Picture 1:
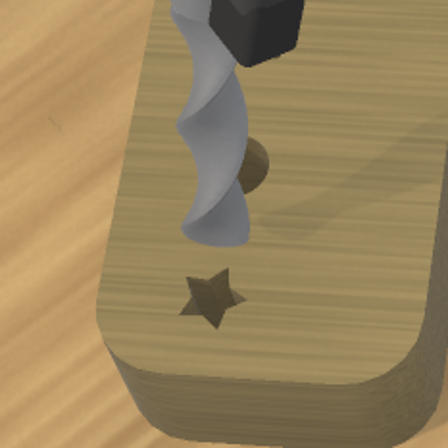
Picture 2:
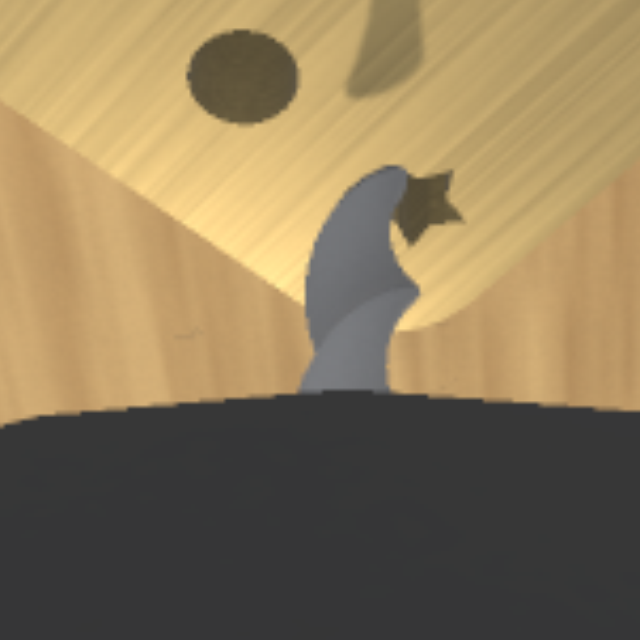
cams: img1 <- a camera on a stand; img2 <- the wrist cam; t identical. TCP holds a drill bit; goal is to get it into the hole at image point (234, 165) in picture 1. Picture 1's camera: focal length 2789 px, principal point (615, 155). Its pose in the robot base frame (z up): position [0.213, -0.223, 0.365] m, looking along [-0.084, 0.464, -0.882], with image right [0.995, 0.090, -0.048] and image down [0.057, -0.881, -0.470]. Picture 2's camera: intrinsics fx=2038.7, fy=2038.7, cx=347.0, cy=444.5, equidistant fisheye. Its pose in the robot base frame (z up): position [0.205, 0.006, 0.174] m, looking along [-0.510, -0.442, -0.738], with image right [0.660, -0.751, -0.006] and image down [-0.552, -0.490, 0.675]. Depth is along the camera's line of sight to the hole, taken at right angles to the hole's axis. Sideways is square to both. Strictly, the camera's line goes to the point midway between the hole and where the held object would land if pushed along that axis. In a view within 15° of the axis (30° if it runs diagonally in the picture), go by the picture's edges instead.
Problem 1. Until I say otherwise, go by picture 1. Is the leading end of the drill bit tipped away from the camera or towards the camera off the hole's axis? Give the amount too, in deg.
towards, 4°

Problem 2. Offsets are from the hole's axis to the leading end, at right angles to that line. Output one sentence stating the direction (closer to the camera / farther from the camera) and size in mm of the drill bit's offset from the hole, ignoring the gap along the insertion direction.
The drill bit is 12.6 mm closer to the camera.

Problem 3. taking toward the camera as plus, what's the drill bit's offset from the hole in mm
+12.6 mm

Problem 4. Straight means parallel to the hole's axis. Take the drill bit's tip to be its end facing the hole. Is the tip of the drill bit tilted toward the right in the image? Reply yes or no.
no
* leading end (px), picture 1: (215, 233)
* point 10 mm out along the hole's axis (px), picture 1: (222, 131)
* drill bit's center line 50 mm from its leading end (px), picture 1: (207, 0)
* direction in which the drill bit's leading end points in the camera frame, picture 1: [-0.10, 0.58, 0.81]
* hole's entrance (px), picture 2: (243, 77)
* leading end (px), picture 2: (367, 202)
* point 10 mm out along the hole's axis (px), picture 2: (237, 142)
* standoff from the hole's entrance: 6.6 mm
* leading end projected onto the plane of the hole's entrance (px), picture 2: (367, 159)
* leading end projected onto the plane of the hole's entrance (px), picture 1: (223, 255)
